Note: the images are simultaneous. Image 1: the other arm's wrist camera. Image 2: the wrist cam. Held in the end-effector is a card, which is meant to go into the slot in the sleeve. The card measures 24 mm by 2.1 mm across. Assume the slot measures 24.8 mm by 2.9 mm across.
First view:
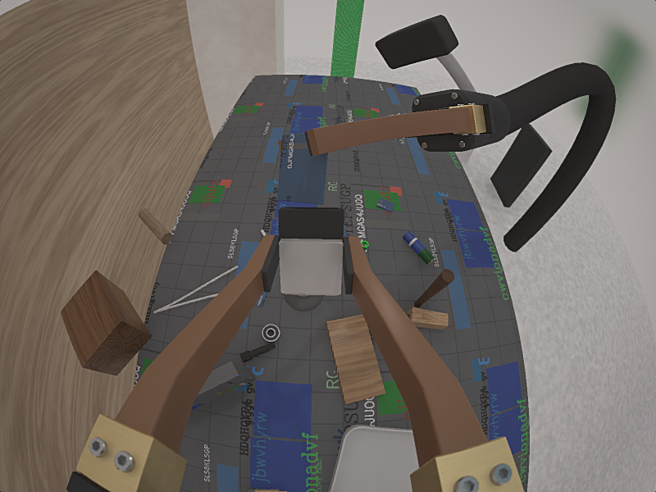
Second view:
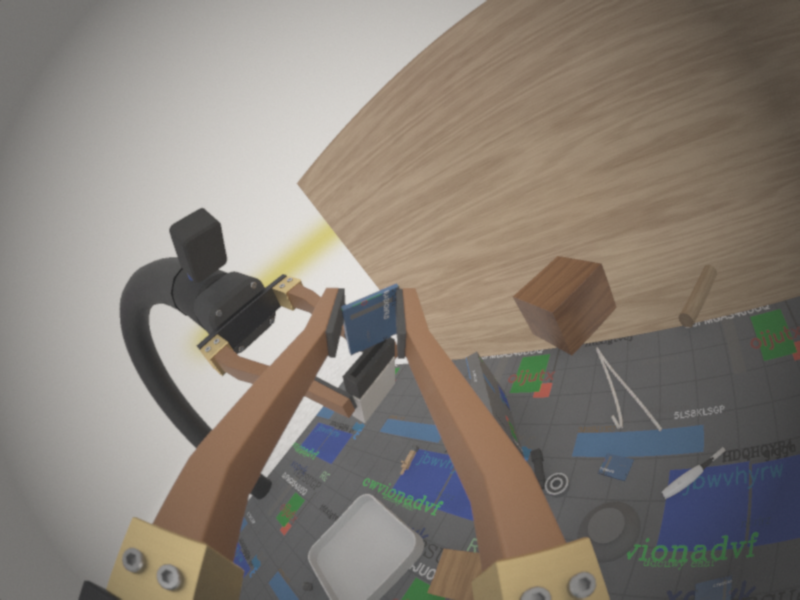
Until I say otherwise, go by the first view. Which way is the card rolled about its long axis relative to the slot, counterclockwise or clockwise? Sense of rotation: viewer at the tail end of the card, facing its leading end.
Clockwise
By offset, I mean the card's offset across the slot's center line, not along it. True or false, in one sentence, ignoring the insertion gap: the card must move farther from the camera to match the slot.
True, it must move farther from the camera.
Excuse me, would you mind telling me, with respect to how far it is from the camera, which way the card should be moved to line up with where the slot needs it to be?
Farther from the camera
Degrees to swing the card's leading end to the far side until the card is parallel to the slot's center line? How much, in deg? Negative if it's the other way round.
3
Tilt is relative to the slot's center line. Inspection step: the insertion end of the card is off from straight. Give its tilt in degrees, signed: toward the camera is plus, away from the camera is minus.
3°
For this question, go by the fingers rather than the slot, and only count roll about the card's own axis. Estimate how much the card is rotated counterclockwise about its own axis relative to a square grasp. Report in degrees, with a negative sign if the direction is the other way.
30
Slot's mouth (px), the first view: [311, 208]
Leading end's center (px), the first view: [299, 202]
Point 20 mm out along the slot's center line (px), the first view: [312, 165]
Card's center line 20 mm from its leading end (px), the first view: [302, 159]
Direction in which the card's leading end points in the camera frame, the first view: [-0.08, 0.97, 0.22]
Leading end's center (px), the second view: [373, 343]
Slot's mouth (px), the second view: [369, 356]
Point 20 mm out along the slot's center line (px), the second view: [366, 327]
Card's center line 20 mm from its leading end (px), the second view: [371, 316]
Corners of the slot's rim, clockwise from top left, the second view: [382, 337], [387, 339], [355, 377], [350, 374]
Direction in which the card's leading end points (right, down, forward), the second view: [-0.03, 0.66, 0.75]
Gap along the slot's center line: 3 mm
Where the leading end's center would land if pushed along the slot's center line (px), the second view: [373, 347]
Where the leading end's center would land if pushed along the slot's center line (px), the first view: [299, 208]
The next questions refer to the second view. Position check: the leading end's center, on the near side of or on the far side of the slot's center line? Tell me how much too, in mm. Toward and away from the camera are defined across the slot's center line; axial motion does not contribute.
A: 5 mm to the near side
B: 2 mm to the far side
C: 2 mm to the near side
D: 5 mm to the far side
D
